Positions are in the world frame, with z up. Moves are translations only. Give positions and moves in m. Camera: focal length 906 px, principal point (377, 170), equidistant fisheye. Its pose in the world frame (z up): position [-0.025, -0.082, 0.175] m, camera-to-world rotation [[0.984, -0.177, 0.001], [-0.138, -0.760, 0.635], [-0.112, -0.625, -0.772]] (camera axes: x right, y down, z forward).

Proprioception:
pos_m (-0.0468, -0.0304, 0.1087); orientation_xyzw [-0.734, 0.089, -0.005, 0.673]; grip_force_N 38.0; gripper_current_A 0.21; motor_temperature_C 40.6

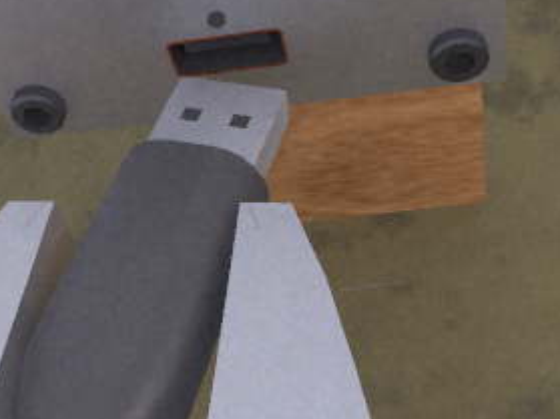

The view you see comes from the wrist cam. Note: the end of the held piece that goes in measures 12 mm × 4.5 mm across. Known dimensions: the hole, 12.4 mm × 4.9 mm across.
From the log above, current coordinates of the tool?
(-0.0468, -0.0304, 0.1087)
